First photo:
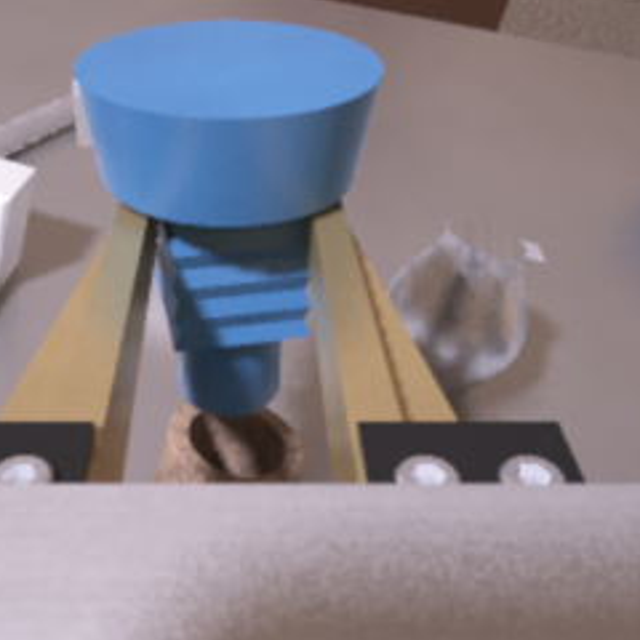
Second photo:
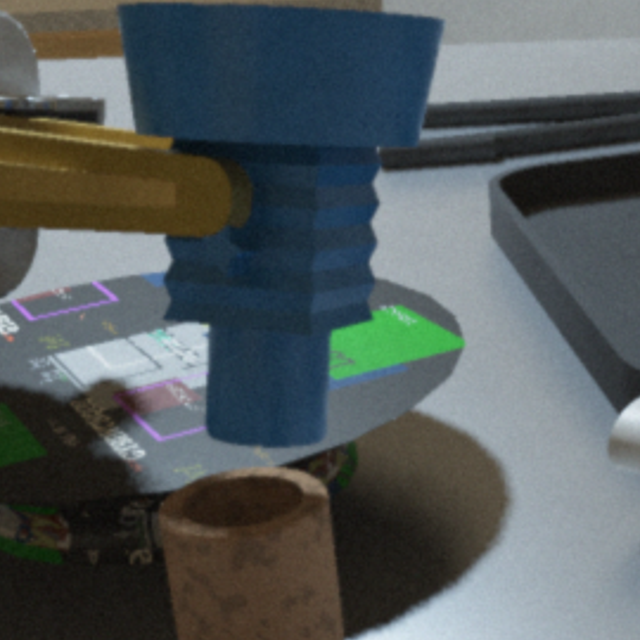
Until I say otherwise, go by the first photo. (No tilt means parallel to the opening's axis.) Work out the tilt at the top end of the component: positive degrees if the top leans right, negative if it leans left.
-14°
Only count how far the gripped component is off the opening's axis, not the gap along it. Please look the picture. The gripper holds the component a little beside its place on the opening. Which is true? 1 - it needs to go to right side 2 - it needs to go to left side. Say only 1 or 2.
1
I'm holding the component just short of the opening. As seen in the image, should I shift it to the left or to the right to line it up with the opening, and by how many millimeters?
To the right, 3.7 mm
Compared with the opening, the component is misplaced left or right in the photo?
Left
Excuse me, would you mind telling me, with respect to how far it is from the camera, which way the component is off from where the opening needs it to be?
Too far from the camera
